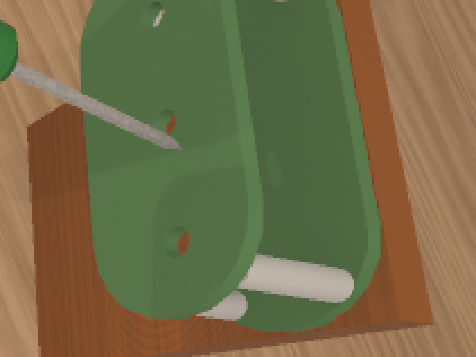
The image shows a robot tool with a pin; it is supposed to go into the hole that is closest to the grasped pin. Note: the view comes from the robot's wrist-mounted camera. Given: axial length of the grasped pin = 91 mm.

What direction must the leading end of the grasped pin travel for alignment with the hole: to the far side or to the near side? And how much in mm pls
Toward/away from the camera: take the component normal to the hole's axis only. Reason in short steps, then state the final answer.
Tip at [181, 148], hole at [163, 124]
Gap along the axis ≈ 0.2 mm
Pushed straight in, it lands at [182, 149]
Its miss has a component of 26.7 px to the near side
Scale that way ≈ 5.22 px/mm
Offset = 26.7 / 5.22 = 5.1 mm
=> far side, 5.1 mm
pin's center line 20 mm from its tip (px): [80, 100]
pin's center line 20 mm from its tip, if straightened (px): [70, 123]
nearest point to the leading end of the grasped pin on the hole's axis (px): [162, 124]
